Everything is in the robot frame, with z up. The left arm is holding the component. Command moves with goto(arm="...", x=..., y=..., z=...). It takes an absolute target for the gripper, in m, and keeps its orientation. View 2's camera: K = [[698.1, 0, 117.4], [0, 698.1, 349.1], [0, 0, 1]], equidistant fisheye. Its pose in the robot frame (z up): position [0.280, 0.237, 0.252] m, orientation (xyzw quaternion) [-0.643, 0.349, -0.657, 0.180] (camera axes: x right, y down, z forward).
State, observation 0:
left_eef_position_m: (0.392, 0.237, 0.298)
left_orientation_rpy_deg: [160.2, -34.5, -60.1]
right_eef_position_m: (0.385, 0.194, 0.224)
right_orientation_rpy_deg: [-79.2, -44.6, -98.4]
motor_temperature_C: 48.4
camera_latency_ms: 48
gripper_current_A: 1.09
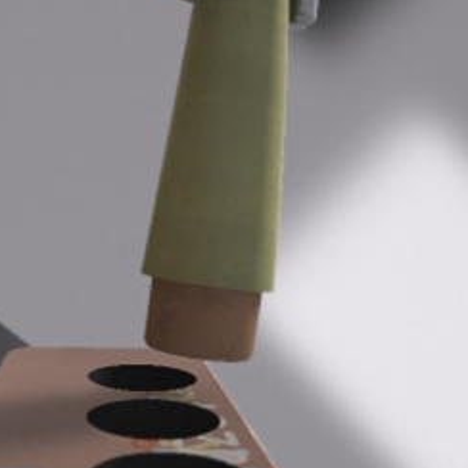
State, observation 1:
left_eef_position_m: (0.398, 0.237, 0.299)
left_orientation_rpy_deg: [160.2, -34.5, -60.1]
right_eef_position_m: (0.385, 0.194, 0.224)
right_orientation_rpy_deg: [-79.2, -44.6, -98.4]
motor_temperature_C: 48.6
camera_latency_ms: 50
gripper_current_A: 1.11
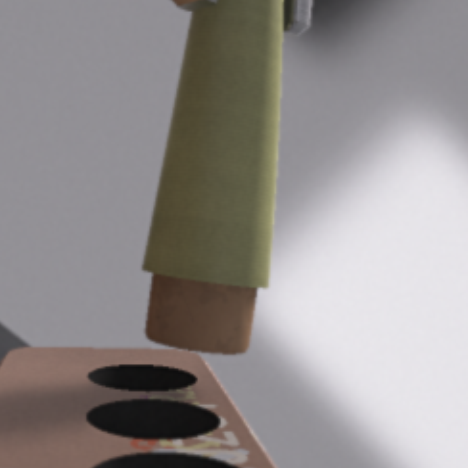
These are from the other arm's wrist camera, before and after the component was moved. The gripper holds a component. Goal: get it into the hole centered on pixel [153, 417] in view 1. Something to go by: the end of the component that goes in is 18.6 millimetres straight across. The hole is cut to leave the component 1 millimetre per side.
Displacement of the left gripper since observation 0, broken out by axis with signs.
(0.006, 0.000, 0.001)

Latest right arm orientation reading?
[-79.2, -44.6, -98.4]
